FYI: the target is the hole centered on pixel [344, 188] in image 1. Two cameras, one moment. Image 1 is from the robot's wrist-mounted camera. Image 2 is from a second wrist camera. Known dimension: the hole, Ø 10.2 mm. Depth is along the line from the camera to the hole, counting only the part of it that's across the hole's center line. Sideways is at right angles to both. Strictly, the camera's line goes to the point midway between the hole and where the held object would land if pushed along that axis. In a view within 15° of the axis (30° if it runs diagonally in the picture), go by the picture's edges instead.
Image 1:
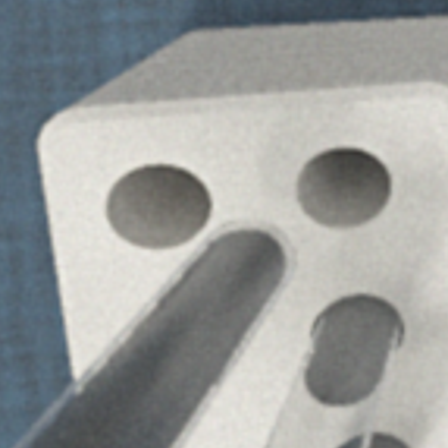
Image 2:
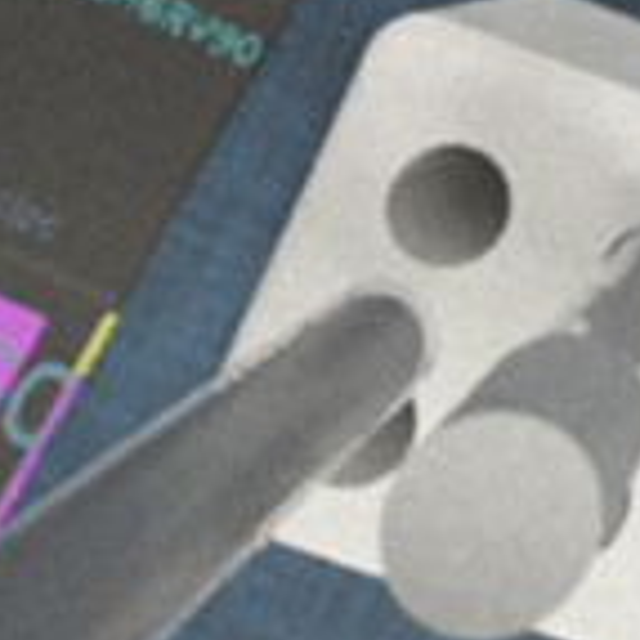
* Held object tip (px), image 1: (249, 257)
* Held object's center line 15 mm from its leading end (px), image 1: (187, 338)
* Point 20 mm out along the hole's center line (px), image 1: (299, 272)
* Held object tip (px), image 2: (380, 339)
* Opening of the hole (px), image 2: (449, 205)
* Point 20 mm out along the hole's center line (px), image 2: (339, 274)
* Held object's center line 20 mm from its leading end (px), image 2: (226, 467)
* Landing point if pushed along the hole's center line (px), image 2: (437, 293)
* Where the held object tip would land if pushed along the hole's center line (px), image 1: (280, 211)
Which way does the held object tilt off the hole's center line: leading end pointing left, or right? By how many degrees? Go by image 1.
Right, 2.2°
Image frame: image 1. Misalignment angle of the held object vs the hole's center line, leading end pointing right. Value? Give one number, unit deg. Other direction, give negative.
+2.2
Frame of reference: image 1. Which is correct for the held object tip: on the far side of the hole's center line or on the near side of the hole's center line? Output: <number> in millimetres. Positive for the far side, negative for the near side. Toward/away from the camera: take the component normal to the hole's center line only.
+5.3
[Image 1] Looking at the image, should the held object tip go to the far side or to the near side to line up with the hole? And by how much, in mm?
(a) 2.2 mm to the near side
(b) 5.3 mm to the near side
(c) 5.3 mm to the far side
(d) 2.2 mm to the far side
b
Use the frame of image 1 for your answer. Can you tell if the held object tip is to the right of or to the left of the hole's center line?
Left
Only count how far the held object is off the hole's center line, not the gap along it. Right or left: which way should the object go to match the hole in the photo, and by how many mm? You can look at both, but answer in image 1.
Right, 4.7 mm
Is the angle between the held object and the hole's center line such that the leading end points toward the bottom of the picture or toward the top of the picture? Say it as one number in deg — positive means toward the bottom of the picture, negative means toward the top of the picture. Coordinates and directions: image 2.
-1.9
